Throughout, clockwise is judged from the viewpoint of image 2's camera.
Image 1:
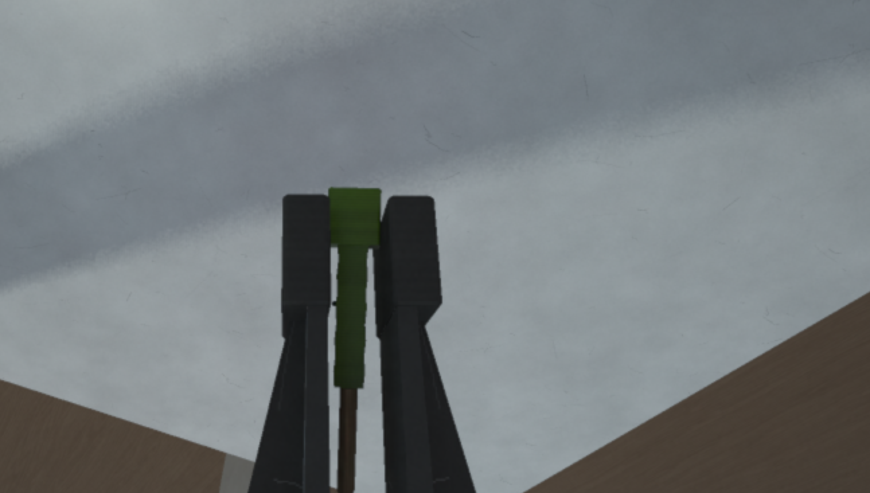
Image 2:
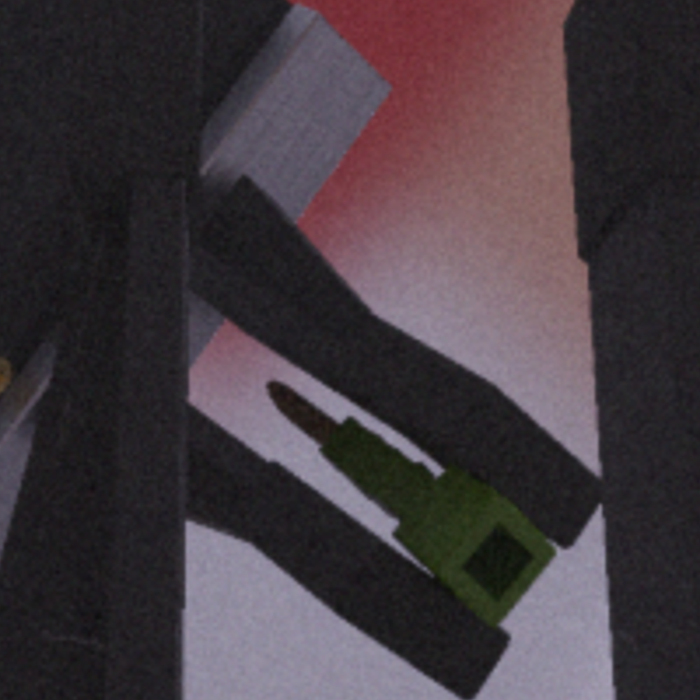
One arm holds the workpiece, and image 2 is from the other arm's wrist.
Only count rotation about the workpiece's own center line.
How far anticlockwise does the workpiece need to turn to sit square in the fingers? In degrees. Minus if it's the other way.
+6.1
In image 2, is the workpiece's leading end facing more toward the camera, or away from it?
toward
